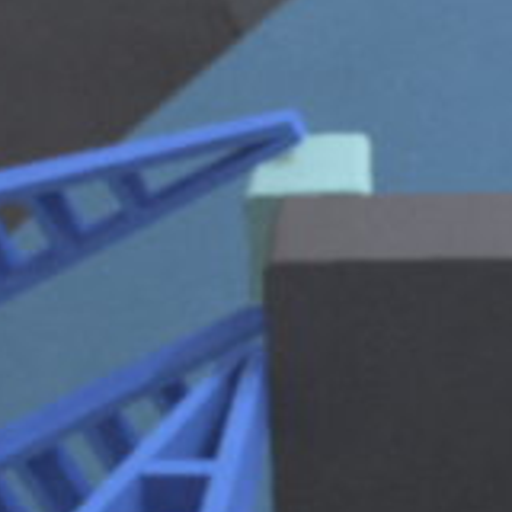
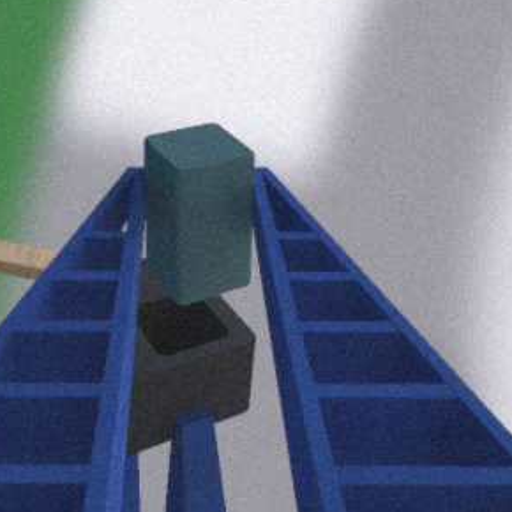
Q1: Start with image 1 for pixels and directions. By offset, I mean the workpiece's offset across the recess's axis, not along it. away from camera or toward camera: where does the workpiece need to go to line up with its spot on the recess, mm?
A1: toward camera, 1.9 mm
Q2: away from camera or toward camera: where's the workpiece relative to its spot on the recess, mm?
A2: away from camera, 1.9 mm
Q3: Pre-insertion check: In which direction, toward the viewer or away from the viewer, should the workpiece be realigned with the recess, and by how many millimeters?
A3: Toward the viewer, 1.9 mm
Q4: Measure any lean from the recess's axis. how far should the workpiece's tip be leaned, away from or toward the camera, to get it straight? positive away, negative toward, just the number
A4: +3°
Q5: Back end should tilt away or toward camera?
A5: toward
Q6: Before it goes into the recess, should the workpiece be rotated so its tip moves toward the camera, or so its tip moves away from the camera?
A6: It should be rotated so its tip moves away from the camera.
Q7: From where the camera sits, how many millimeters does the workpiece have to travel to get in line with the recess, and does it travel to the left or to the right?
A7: 9.3 mm, to the right
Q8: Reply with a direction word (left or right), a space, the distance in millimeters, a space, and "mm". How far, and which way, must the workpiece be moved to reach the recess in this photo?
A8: right 9.3 mm
